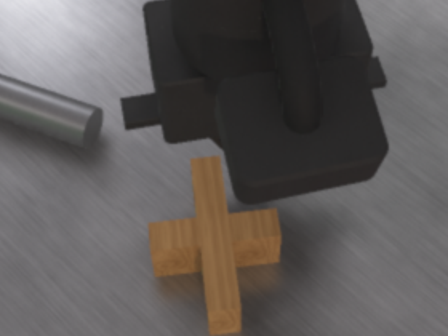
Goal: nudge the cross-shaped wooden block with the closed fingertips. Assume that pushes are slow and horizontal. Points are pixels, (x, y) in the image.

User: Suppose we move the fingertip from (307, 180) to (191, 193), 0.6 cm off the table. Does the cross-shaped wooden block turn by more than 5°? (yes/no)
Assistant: yes
